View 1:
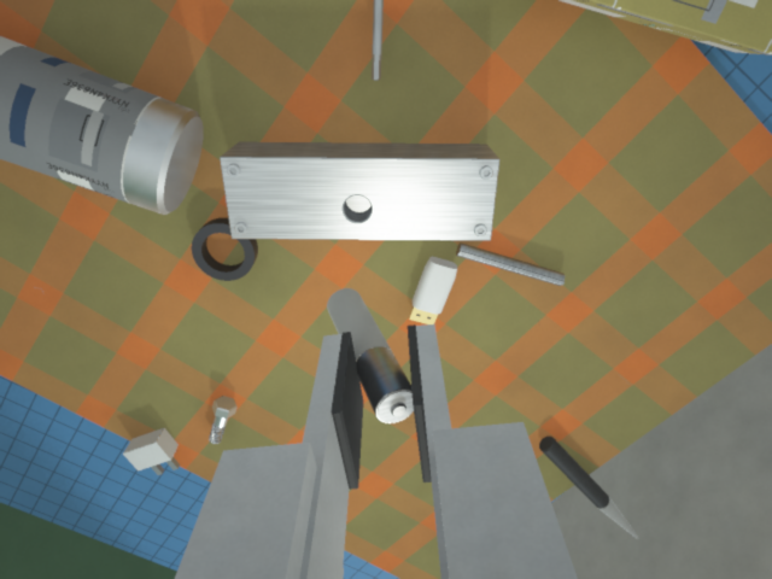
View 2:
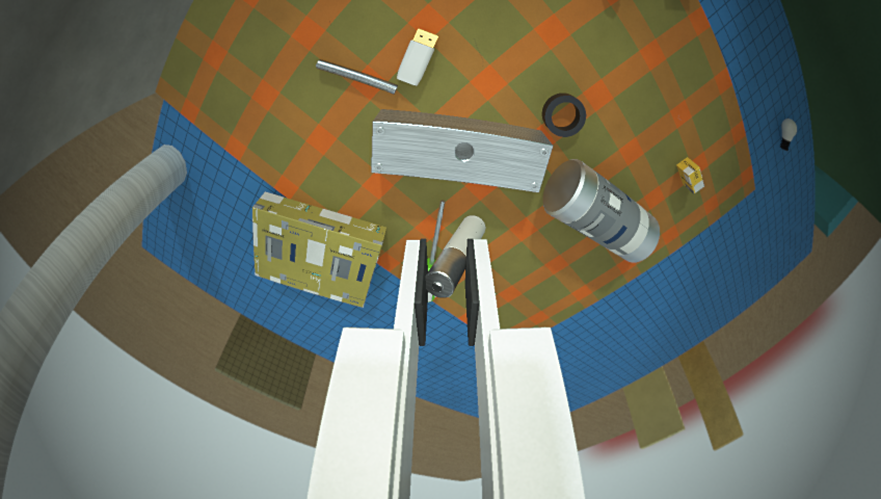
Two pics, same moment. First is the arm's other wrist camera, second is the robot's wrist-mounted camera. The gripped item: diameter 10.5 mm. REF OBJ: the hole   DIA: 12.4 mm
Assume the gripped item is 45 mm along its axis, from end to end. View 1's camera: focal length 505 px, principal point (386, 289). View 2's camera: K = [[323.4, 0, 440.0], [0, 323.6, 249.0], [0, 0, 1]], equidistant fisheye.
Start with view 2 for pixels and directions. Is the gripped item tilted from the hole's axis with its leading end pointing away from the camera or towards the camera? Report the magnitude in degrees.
11 degrees away
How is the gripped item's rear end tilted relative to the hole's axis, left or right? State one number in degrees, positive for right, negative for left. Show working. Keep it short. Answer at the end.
Leading end at (473, 226)
30 mm back along its center line: (452, 262)
If it were straight, that would be at (479, 275)
The difference has a component of 25.5 px left
At about 2.81 px/mm, that's 25.5 / 2.81 = 9.1 mm
Its rear end leans asin(9.1 / 30) = 18° that way, so its leading end points right
=> -18
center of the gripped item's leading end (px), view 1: (344, 302)
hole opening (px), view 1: (357, 209)
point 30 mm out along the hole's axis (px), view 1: (353, 234)
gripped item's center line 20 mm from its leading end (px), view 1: (364, 343)
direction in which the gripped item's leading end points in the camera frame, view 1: [-0.34, -0.52, 0.78]
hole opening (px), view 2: (464, 151)
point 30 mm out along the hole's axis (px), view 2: (467, 171)
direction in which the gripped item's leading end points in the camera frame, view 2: [0.34, -0.49, 0.80]
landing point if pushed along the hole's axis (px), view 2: (464, 151)
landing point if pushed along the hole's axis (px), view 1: (358, 209)
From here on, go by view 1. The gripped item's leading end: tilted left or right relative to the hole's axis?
left
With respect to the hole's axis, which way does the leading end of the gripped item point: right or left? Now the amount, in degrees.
21 degrees left
